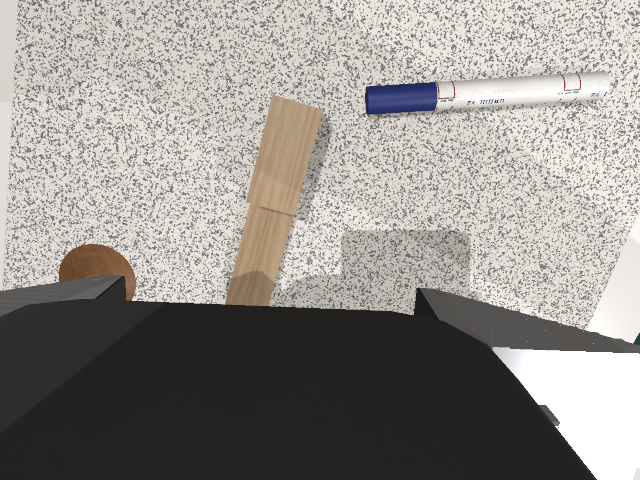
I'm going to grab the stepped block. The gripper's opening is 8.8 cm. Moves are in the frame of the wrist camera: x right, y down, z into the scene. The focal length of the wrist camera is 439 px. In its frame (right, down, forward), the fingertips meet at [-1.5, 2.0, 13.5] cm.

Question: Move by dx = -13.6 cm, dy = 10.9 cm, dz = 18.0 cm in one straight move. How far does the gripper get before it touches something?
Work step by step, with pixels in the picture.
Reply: Path of the gripper's tip: [271, 306] to [110, 419]
Height above the table: 15.7 cm to 1.0 cm
Nothing is in the way.
Answer: All the way

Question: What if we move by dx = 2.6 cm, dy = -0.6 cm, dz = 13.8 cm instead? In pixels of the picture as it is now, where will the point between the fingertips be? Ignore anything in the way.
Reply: [337, 263]

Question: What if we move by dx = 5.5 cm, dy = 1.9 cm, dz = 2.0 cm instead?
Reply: [434, 353]

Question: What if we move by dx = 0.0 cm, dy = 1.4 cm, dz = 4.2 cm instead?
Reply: [283, 324]

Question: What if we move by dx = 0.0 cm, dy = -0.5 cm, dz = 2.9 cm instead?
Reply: [280, 281]

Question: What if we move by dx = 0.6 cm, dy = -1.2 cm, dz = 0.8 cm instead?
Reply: [293, 267]

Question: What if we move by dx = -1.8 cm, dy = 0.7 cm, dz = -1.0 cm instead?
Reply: [205, 337]

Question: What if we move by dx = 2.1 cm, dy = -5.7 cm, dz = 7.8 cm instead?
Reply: [332, 163]

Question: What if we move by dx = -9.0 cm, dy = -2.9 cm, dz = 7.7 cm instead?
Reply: [102, 221]
